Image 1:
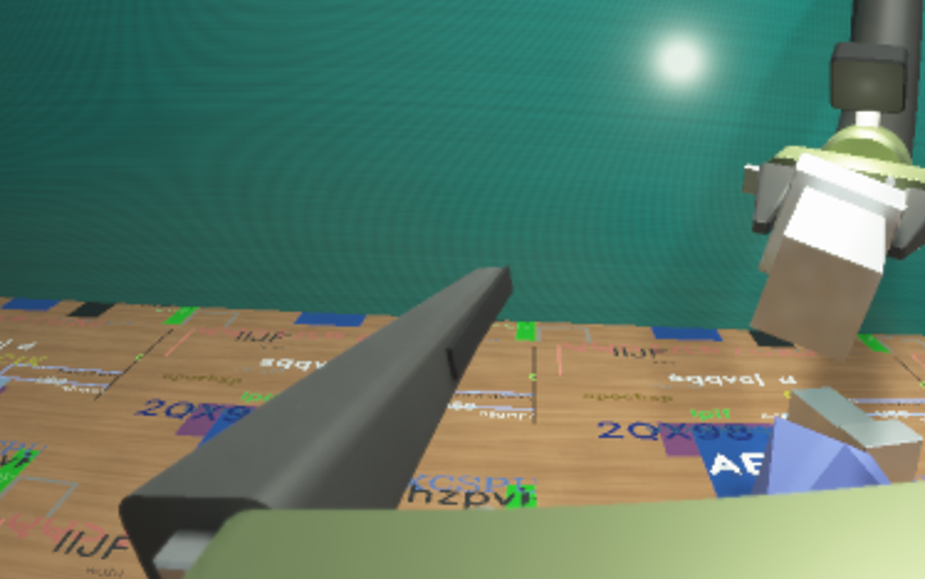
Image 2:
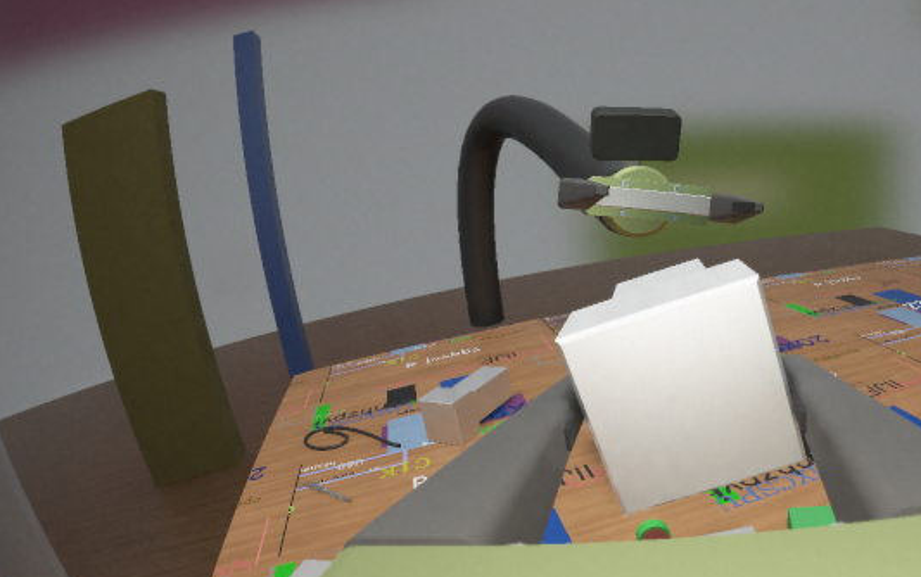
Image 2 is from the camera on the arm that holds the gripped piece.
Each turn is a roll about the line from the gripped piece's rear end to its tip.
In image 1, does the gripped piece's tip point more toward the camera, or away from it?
toward

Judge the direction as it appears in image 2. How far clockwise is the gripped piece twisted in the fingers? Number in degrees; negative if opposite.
-12

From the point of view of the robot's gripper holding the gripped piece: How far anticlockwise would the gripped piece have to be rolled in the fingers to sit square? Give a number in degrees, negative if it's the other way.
-12

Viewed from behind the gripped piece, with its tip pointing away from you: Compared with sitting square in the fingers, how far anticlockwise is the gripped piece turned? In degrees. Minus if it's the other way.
12
